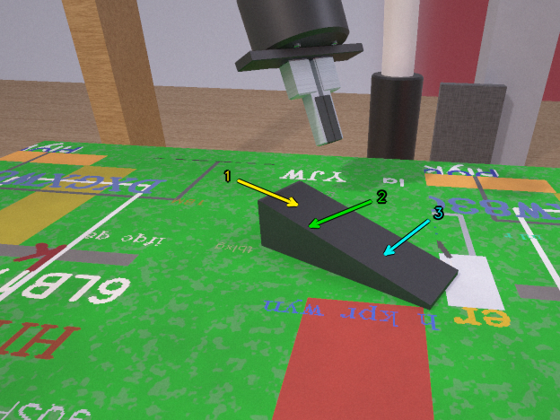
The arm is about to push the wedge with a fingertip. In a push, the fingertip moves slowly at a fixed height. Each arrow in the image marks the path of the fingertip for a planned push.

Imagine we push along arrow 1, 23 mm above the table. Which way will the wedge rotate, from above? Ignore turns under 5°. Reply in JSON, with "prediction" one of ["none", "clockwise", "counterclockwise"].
{"prediction": "none"}
